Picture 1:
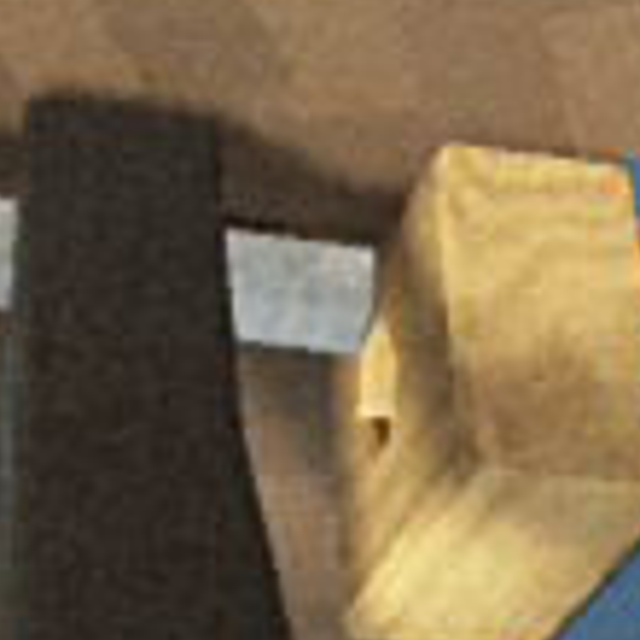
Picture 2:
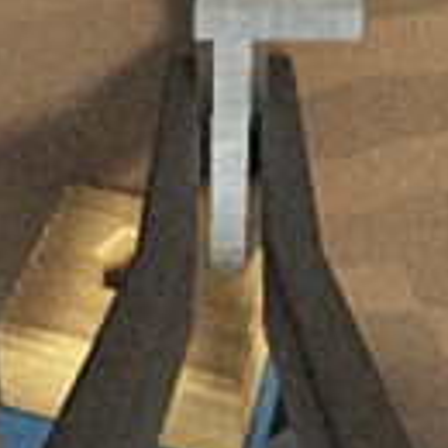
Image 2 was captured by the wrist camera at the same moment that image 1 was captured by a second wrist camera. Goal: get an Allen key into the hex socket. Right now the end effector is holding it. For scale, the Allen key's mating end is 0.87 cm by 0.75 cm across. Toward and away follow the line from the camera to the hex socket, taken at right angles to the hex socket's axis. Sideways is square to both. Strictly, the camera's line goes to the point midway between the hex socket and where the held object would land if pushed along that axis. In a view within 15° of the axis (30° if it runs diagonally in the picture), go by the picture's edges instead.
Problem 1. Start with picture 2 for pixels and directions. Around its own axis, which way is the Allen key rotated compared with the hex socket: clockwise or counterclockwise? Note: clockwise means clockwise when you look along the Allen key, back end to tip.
Counterclockwise
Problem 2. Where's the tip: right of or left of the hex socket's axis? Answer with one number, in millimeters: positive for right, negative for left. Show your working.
Tip at (227,252), hex socket at (130,260)
Gap along the axis ≈ 4.9 mm
Pushed straight in, it lands at (226,277)
Its miss has a component of 95.8 px right
Scale that way ≈ 7.38 px/mm
Offset = 95.8 / 7.38 = 13.0 mm
So: 13.0
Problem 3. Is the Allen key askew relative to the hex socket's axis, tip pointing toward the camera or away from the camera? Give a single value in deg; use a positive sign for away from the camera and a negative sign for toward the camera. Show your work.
If it were straight, the Allen key would be seen about 38° from end-on
It's seen about 38° from end-on
Its back end leans 38 - 38 = 0°
So: 0
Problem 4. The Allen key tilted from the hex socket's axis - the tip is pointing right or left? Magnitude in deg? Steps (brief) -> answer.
Tip at (227,252)
30 mm back along its center line: (231,81)
If it were straight, that would be at (228,81)
The difference has a component of 2.8 px right
At about 8.19 px/mm, that's 2.8 / 8.19 = 0.3 mm
Its back end leans asin(0.3 / 30) = 1° that way, so its tip points left
So: Left, 1°
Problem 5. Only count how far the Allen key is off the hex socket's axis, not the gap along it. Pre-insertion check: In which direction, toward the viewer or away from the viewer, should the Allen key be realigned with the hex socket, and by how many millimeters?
Away from the viewer, 3.7 mm
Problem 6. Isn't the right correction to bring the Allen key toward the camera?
No
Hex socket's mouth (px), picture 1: (376,390)
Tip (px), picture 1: (363,292)
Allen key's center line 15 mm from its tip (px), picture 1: (171,266)
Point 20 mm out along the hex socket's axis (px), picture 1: (134,360)
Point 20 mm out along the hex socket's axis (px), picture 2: (126,153)
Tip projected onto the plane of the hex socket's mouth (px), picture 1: (425,300)
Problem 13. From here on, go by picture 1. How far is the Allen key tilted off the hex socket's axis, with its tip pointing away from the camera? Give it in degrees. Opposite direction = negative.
1
